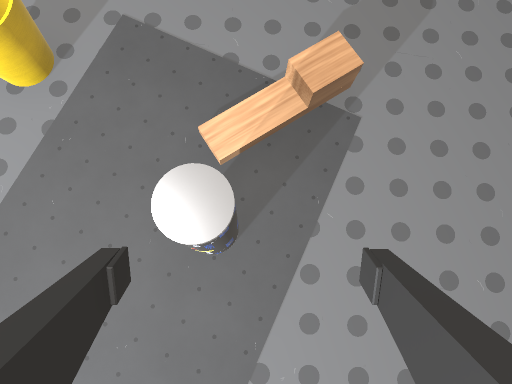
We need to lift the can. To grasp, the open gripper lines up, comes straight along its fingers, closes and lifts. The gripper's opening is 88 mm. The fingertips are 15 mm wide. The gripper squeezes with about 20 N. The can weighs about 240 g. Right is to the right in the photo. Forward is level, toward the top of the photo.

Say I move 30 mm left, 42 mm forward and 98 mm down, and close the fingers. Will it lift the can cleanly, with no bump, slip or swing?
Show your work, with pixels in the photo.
Open fingertips: (136, 203) and (267, 204)
Their height above the table: 121 mm
Way in: clear.
The fingers overlap it by 19 mm from their tips.
Width at the pads: 52 mm
Once gripped, the pads press on it head-on.
Weight: about 240 g
Center of mass: (204, 218)
The pads can hold that.
Answer: Yes.
